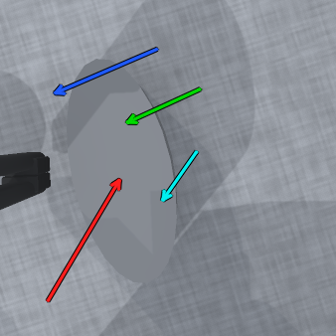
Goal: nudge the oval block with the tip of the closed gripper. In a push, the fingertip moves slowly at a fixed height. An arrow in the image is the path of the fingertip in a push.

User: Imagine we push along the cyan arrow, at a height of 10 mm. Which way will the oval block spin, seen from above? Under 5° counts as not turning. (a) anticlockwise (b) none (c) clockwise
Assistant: c

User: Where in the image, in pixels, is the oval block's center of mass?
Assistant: (126, 167)

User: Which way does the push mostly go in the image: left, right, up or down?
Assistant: down
